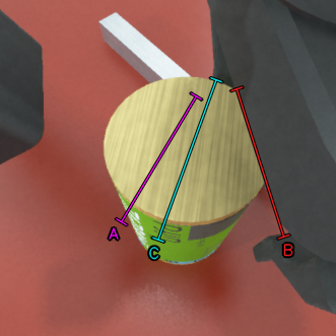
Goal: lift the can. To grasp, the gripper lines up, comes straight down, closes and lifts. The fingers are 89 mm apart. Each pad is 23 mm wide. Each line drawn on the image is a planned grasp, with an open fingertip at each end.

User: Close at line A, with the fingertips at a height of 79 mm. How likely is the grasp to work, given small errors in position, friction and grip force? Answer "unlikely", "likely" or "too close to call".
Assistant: likely
